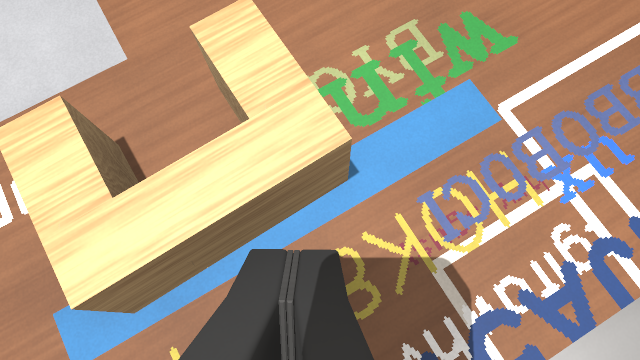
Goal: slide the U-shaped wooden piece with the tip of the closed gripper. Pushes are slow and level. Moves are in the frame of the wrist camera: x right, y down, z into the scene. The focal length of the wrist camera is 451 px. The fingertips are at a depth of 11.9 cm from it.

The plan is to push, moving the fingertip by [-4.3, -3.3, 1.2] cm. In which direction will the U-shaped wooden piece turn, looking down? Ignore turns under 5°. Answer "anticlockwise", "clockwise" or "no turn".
clockwise
